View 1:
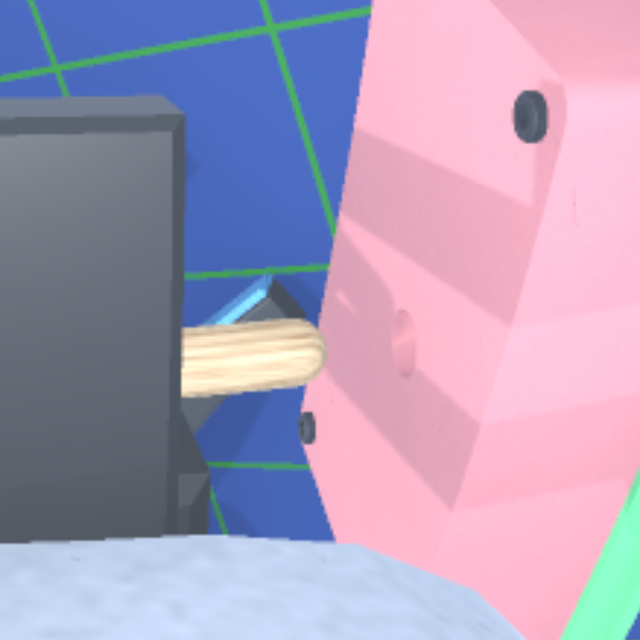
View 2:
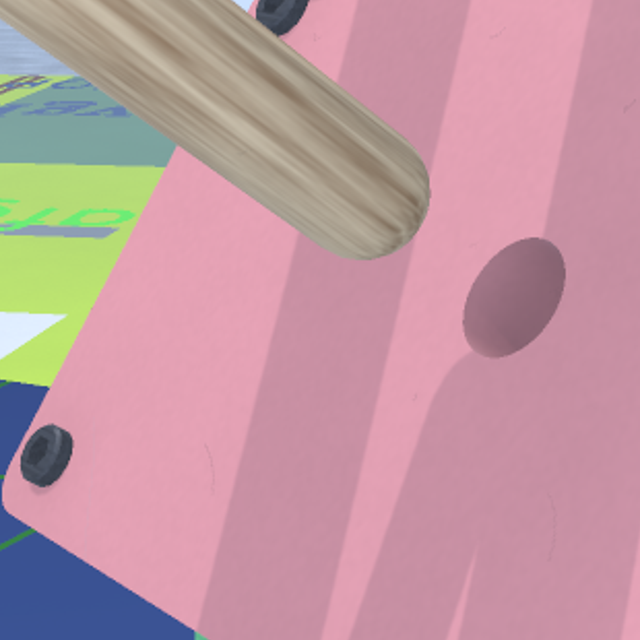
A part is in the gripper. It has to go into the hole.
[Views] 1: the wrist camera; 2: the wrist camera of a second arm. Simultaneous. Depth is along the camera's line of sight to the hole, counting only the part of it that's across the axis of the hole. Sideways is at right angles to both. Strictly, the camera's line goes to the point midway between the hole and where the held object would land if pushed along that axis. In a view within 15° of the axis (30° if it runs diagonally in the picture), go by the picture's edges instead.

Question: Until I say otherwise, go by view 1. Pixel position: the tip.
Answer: (324, 349)
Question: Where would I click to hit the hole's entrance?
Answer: (404, 343)
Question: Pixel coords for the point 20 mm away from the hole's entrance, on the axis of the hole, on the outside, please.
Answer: (247, 354)
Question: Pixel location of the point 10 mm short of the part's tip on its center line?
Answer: (245, 357)
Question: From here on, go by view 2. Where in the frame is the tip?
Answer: (405, 224)
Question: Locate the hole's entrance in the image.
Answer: (513, 297)
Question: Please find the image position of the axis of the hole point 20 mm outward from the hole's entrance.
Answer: (293, 148)
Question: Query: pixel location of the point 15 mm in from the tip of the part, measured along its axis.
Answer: (232, 93)
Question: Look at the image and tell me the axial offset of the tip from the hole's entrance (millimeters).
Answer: 10.3
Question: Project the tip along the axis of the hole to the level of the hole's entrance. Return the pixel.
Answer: (513, 297)
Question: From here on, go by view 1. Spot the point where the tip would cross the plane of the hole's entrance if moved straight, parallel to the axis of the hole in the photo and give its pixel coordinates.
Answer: (404, 343)
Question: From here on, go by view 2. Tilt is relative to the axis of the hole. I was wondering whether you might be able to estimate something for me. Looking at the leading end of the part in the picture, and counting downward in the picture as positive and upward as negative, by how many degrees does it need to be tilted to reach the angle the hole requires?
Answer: -2.3°
